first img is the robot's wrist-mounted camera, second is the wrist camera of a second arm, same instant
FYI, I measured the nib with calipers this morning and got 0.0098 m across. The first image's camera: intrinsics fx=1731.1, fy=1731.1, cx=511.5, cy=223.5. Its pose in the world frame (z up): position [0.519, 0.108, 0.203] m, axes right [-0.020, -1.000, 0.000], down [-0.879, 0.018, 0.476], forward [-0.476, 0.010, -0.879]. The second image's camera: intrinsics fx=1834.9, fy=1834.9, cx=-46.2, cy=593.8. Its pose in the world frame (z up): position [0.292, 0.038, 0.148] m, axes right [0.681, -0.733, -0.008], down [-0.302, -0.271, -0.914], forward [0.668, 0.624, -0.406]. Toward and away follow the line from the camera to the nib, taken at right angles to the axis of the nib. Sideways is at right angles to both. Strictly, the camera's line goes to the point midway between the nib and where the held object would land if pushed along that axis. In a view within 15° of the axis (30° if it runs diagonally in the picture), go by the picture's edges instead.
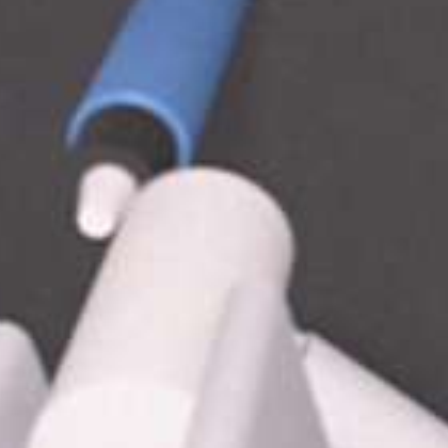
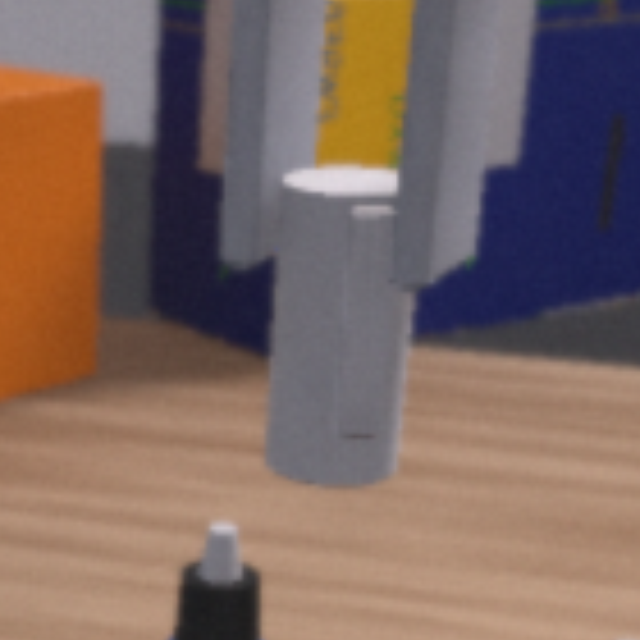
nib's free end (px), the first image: (96, 221)
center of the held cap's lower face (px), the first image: (207, 244)
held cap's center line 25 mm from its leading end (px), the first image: (149, 425)
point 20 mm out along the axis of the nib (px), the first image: (40, 346)
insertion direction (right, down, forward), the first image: [0.00, -0.48, 0.88]
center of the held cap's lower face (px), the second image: (330, 465)
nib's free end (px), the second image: (223, 528)
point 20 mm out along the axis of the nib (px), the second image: (232, 353)
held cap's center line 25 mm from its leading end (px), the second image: (348, 229)
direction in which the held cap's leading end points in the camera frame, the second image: [0.01, 0.91, 0.41]
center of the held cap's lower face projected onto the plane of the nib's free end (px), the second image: (323, 547)
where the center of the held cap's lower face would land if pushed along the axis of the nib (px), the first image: (224, 191)

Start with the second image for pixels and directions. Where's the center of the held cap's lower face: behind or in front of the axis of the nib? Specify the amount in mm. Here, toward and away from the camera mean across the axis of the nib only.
in front, 4 mm
